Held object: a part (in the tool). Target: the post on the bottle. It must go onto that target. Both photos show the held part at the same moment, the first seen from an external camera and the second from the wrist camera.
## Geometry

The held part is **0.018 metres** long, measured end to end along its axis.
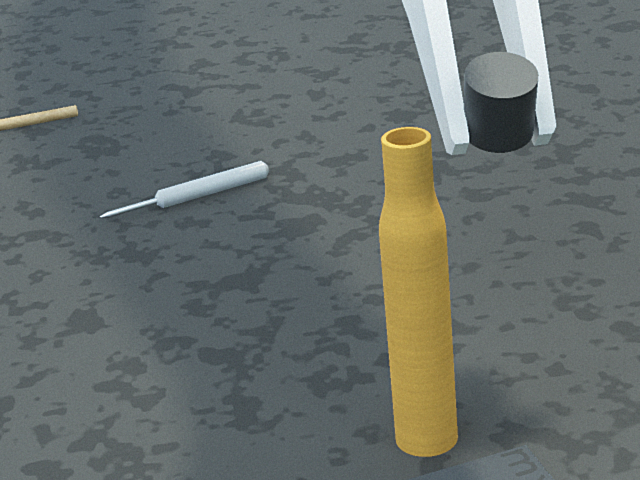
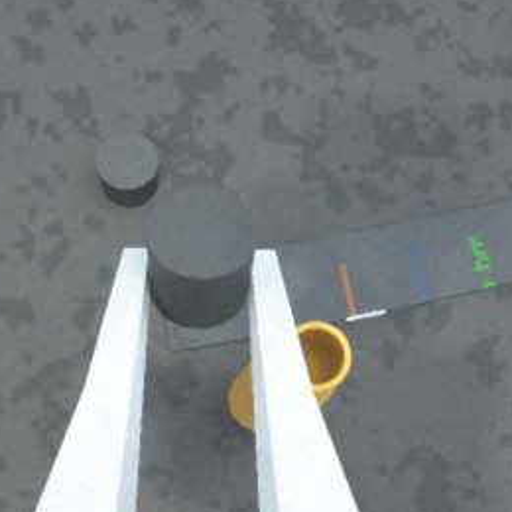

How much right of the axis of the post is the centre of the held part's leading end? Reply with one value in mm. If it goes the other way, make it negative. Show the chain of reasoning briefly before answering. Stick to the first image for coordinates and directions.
Leading end at (497, 130), post at (406, 136)
Gap along the axis ≈ 3.9 mm
Pushed straight on, it lands at (498, 144)
Its miss has a component of 91.8 px right
Scale that way ≈ 3.85 px/mm
Offset = 91.8 / 3.85 = 23.8 mm
=> 23.8
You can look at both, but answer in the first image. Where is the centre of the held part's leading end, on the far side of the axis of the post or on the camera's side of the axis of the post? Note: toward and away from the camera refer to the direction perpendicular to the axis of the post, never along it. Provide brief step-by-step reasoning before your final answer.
The first image: leading end at (497, 130), post at (406, 136)
The second image: leading end at (198, 285), post at (316, 356)
Let g be the gap along the axis, d the offset away from the first image's camera, and s the offset to the right in the first image
s ≈ 23.8 mm
In the first image it looks 0.0 mm out along the axis: 0.91 g + 0.41 d - 0.01 s = 0.0
In the second image it looks -8.5 mm out along the axis: 0.21 g - 0.74 d - 0.63 s = -8.5
Solving: g = 3.7 mm, d = -7.7 mm
=> Camera's side
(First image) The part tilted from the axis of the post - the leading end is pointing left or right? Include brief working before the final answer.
Leading end at (497, 130)
10 mm back along its center line: (499, 99)
If it were straight, that would be at (496, 93)
The difference has a component of 2.7 px right
At about 4.0 px/mm, that's 2.7 / 4.0 = 0.7 mm
Its back end leans asin(0.7 / 10) = 4° that way, so its leading end points left
=> Left
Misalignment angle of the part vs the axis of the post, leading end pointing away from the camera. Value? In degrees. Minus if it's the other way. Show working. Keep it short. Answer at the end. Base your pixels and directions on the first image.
Leading end at (497, 130)
10 mm back along its center line: (499, 99)
If it were straight, that would be at (496, 93)
The difference has a component of 4.5 px towards the camera
At about 1.55 px/mm, that's 4.5 / 1.55 = 2.9 mm
Its back end leans asin(2.9 / 10) = 17° that way, so its leading end points away from the camera
=> 17
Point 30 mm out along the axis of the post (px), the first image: (398, 29)
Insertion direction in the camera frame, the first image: [0.09, 0.88, 0.47]
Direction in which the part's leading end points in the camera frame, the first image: [0.04, 0.71, 0.71]
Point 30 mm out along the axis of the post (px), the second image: (349, 329)
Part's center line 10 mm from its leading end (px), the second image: (200, 256)
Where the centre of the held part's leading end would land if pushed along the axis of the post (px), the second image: (197, 289)
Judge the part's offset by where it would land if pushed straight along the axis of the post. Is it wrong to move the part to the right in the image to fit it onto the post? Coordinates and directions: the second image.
No
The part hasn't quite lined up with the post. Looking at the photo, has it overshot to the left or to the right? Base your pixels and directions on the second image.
It has overshot to the left.
